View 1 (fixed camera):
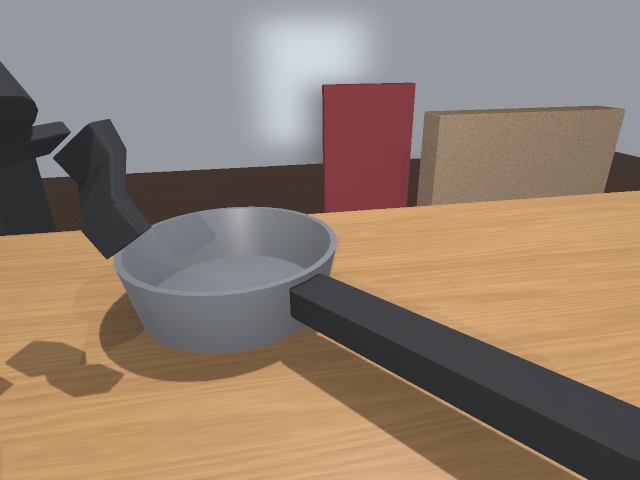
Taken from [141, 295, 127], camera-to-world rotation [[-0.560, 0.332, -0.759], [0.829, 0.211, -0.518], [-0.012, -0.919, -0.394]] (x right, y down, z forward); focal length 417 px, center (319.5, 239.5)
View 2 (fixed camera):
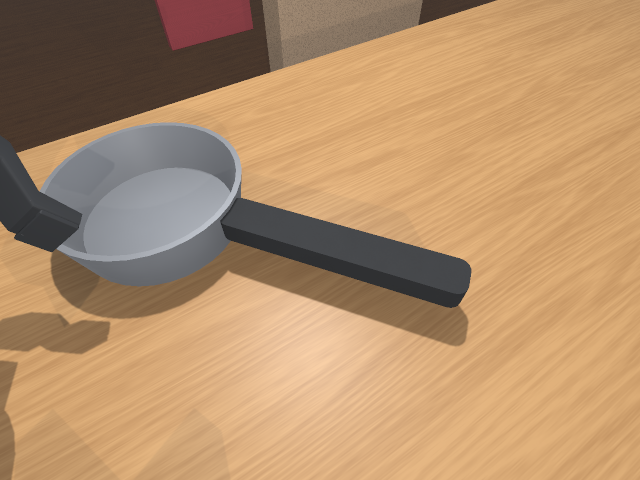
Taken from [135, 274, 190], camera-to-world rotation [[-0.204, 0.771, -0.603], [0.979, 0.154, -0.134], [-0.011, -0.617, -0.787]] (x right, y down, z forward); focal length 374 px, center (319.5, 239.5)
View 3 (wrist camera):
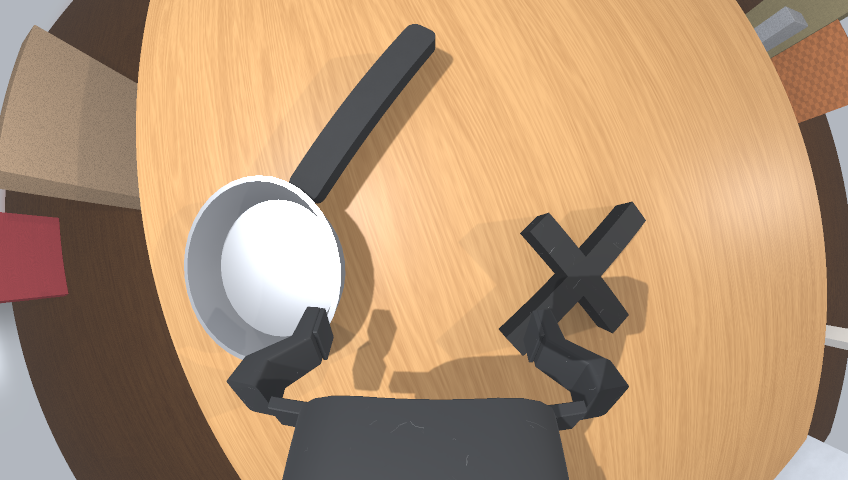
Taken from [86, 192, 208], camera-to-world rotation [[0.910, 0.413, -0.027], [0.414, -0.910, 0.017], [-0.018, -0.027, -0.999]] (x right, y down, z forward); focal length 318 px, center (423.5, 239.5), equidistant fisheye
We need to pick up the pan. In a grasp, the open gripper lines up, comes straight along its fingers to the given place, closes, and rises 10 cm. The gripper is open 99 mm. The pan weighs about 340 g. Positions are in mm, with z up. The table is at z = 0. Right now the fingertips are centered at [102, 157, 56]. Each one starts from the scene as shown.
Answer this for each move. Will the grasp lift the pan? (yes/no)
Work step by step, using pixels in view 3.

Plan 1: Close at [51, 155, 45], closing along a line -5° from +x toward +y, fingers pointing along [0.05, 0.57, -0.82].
Open fingertips: [268, 238] and [421, 331]
Their height above the table: 45 mm
Way in: clear.
Between the pads: nothing. They close 4 mm short of it.
Answer: no

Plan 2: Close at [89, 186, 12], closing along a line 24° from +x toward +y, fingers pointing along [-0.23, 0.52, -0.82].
Open fingertips: [350, 258] and [508, 260]
Their height above the table: 12 mm
Way in: a finger hits the pan at [334, 311].
Answer: no
